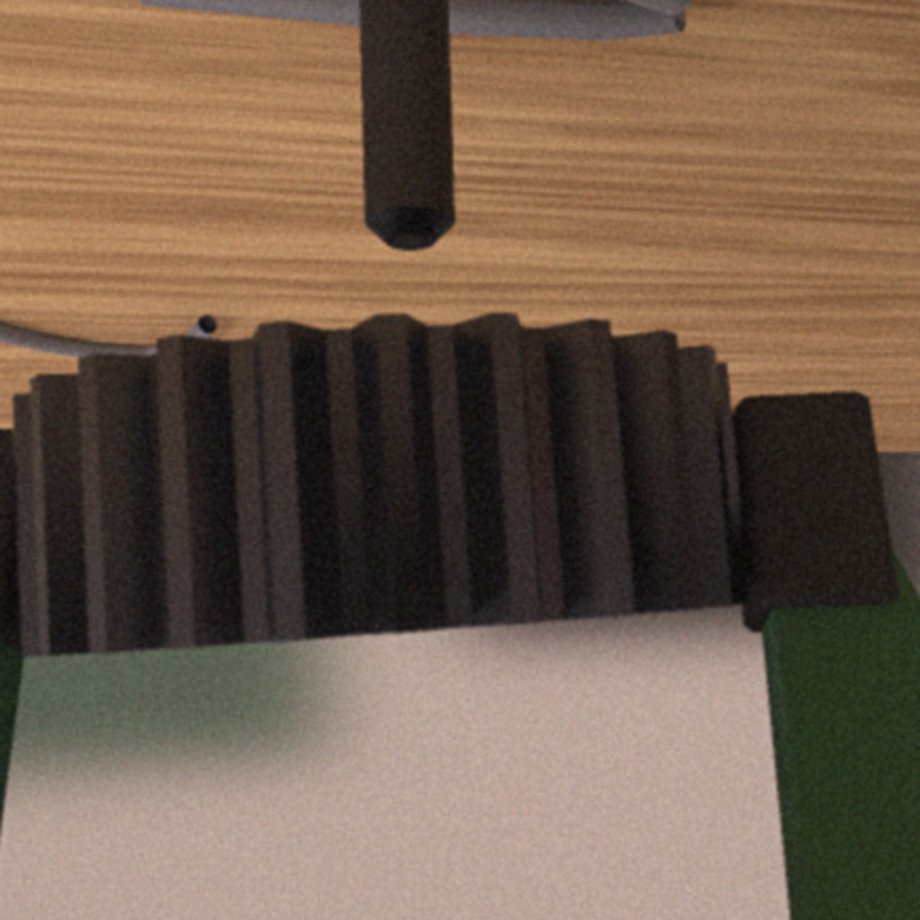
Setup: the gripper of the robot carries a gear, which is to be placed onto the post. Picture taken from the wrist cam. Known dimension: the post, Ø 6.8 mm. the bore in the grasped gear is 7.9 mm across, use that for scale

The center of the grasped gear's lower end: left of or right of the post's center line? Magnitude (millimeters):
left, 2.4 mm
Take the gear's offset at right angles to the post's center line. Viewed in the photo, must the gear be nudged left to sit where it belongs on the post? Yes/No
No
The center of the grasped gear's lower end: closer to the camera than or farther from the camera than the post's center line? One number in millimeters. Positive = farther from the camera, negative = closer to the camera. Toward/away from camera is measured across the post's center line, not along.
0.5
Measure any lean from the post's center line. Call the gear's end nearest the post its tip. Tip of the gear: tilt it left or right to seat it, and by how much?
Right by 2.2°
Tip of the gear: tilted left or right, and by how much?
Left by 2.2°
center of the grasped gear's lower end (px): [382, 404]
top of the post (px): [410, 243]
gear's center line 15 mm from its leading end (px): [395, 609]
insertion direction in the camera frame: [-0.03, -1.00, 0.08]
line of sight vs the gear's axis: 79.3°
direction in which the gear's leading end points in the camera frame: [-0.07, -0.99, 0.08]
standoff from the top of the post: 12.0 mm
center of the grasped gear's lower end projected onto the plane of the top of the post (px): [378, 245]
